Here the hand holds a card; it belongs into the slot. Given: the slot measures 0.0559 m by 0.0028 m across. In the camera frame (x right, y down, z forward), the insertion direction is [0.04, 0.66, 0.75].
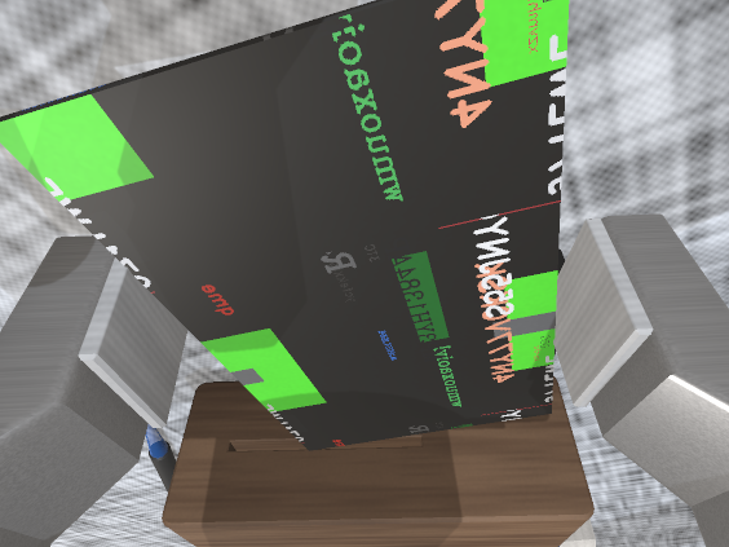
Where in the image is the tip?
x=425, y=431

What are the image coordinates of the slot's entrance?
x=324, y=443

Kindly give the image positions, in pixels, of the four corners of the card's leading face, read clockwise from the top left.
x=315, y=446, x=543, y=411, x=544, y=415, x=315, y=450

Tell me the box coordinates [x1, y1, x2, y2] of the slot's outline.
[227, 436, 422, 450]

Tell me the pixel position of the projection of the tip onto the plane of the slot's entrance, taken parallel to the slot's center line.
x=421, y=480

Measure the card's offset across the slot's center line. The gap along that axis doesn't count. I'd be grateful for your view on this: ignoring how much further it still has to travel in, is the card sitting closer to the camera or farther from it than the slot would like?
closer

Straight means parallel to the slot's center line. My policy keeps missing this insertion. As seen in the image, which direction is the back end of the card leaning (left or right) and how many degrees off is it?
Left, 12 degrees

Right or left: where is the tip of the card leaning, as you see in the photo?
right

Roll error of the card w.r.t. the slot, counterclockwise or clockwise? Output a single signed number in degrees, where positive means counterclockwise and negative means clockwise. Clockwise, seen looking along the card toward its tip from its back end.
2

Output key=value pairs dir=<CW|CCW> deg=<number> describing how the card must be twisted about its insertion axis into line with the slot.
dir=CW deg=2
